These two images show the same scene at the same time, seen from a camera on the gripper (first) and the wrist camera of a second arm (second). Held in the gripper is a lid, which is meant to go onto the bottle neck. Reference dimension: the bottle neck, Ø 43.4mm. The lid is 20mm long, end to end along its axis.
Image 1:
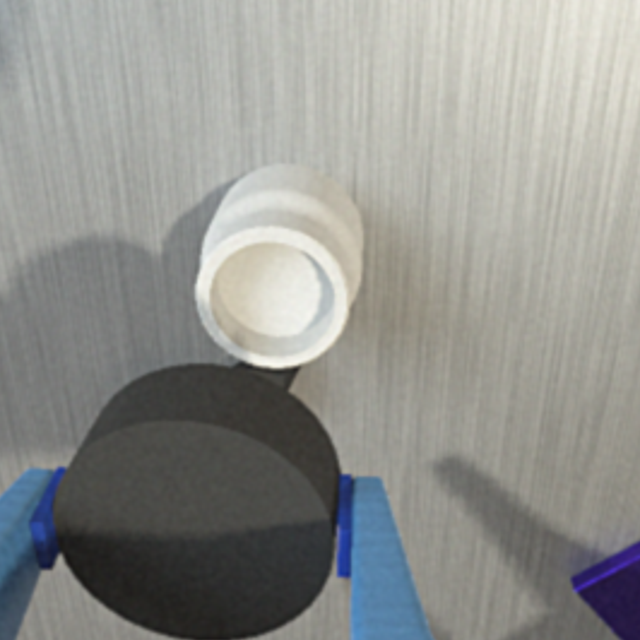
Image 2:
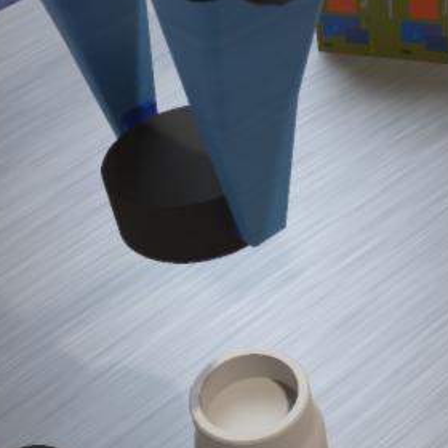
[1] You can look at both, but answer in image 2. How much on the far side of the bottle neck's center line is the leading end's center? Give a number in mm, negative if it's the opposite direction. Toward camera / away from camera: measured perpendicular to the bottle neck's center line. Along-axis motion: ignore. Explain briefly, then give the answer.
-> Image 2: leading end at (201, 206), bottle neck at (248, 392)
Image 1: leading end at (214, 474), bottle neck at (272, 301)
Let g be the gap along the axis, d the offset away from image 2's camera, and s the offset to the right in image 2
s ≈ 0.1 mm
In image 2 it looks 54.5 mm out along the axis: 0.64 g + 0.77 d = 54.5
In image 1 it looks -2.5 mm across the axis (right is positive): -0.98 d + 0.22 s = -2.5
Solving: g = 82.1 mm, d = 2.6 mm
So: 2.6
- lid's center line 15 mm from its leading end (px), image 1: (198, 524)
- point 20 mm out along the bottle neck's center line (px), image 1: (264, 334)
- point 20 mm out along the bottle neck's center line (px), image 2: (238, 355)
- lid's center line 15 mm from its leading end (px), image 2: (191, 164)
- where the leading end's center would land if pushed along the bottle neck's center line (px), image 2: (247, 386)
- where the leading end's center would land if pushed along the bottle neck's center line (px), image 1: (264, 297)
